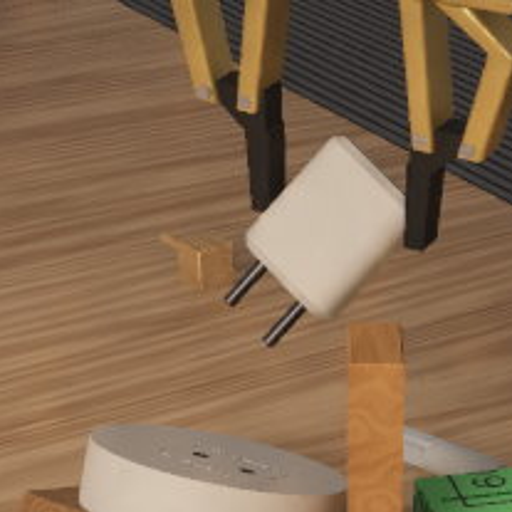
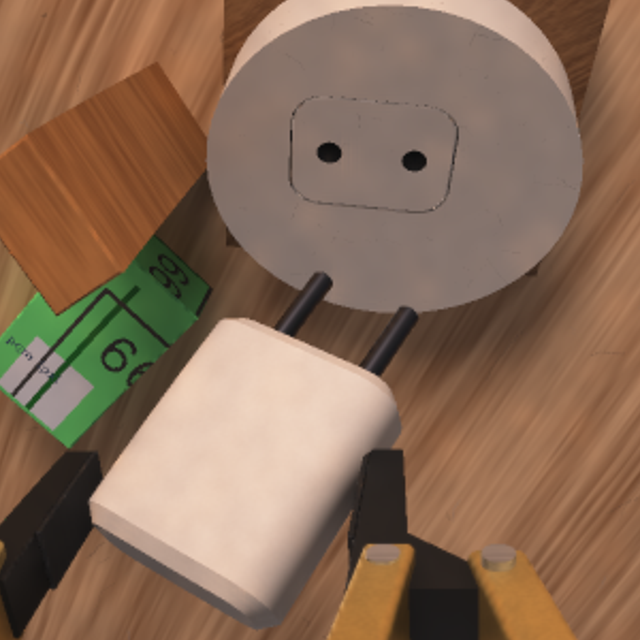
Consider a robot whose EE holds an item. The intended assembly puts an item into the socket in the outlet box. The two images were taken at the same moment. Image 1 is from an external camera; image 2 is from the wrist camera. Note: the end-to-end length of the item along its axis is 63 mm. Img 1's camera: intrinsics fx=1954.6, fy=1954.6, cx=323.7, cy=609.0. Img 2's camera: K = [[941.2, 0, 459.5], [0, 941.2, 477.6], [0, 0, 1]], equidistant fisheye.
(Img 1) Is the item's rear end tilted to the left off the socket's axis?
no

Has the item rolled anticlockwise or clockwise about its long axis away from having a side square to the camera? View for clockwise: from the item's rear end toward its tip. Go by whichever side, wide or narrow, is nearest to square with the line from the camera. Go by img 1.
clockwise

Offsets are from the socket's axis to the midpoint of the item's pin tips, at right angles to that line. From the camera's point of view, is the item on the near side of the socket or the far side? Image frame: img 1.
The far side.

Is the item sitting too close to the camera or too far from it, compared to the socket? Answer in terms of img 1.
Too far

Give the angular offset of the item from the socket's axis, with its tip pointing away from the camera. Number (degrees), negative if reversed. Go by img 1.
2.8

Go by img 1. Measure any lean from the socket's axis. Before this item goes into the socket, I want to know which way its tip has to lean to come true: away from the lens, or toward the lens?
Toward the lens

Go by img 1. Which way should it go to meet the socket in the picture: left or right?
Right

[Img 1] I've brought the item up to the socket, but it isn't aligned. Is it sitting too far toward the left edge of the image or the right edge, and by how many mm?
The left edge, 1.3 mm

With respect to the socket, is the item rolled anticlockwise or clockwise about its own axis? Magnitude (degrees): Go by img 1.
anticlockwise, 8.4 deg
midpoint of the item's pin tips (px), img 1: (247,323)
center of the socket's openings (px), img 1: (223,463)
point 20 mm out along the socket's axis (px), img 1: (235,402)
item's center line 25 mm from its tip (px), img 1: (300,265)
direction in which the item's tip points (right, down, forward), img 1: [-0.68, 0.70, 0.23]
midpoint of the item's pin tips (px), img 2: (366,294)
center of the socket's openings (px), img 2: (371,156)
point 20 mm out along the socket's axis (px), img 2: (365,209)
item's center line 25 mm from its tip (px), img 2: (293,397)
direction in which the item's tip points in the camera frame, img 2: [0.48, -0.80, 0.36]
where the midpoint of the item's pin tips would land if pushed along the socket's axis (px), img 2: (381,161)
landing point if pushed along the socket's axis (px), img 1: (220,461)
